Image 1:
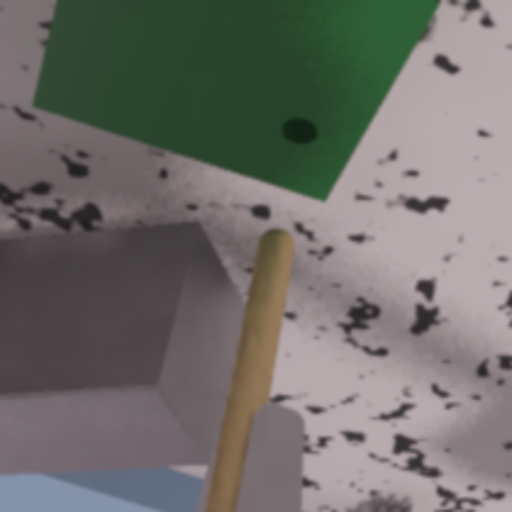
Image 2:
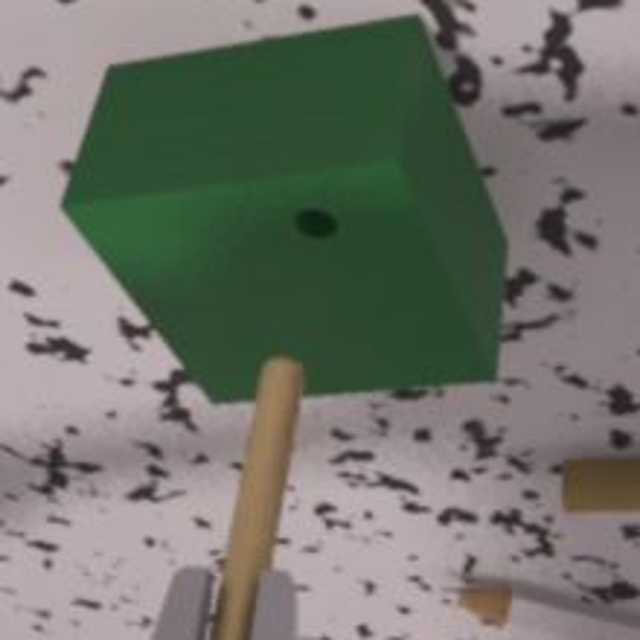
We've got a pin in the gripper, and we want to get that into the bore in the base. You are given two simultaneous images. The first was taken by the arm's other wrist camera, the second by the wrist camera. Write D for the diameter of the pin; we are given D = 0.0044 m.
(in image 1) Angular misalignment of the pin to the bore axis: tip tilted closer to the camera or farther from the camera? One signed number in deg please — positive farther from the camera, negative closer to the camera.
-1
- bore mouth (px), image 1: x=299, y=131
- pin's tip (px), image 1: x=279, y=232
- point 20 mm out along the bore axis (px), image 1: x=277, y=251
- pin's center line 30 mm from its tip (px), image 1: x=236, y=461
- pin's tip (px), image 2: x=286, y=359
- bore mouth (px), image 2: x=315, y=223
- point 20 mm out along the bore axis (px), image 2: x=285, y=378
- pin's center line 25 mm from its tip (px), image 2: x=243, y=589
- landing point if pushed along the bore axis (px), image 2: x=312, y=226
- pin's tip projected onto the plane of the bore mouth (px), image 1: x=298, y=128
